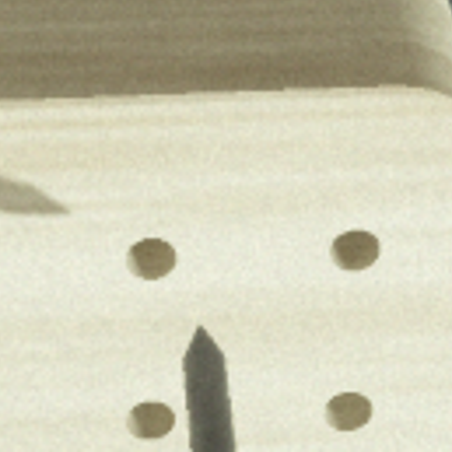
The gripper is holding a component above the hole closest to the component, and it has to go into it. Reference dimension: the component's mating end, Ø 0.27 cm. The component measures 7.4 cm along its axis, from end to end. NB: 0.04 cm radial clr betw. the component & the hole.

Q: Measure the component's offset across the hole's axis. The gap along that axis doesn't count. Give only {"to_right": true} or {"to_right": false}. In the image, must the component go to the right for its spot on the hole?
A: {"to_right": false}
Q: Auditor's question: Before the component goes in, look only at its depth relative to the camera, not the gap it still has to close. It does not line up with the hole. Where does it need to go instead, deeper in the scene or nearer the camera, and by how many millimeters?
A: Deeper in the scene, 2.2 mm
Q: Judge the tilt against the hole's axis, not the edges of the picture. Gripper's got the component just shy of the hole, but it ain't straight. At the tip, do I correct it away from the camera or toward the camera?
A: Toward
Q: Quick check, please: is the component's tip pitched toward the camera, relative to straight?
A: No
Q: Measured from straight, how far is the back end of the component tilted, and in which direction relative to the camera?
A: 10.1°, toward the camera
